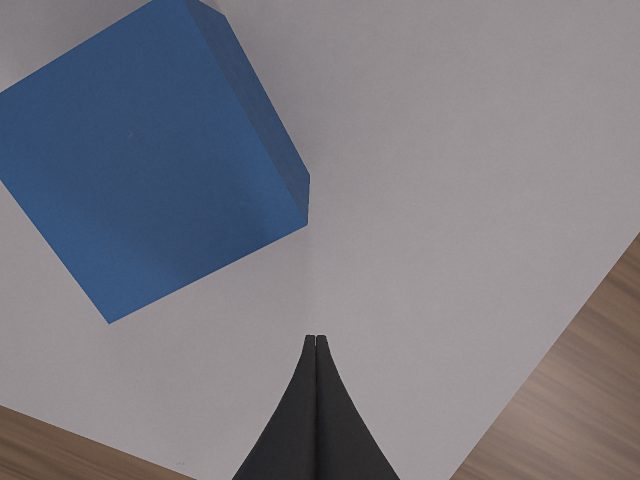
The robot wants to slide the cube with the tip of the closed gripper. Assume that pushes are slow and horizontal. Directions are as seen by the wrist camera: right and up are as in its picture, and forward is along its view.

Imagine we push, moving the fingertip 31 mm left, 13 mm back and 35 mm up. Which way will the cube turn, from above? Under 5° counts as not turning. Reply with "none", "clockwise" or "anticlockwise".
none

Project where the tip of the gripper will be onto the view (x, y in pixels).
(203, 226)

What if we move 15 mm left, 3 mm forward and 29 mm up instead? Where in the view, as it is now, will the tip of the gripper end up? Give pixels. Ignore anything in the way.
(267, 249)

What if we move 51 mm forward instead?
(316, 317)

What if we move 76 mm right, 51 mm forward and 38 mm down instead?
(502, 410)

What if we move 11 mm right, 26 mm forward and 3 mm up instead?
(346, 318)
